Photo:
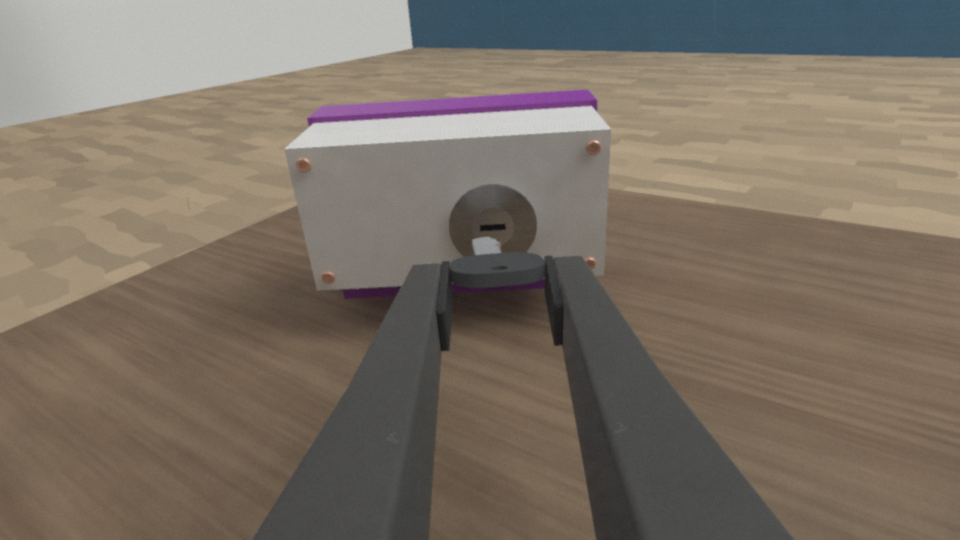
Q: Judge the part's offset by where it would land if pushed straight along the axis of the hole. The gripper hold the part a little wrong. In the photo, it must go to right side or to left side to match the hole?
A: Right side
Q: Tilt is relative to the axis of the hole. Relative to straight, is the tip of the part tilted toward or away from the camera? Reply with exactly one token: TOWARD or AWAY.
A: AWAY
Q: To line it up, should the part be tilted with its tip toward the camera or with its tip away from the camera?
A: Tilt it 16° with its tip toward the camera.
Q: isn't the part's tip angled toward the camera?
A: no
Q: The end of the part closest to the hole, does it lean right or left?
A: It leans left.
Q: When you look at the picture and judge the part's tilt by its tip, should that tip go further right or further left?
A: The tip should go further right.
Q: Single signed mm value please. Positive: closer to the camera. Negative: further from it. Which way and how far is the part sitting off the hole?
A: 2
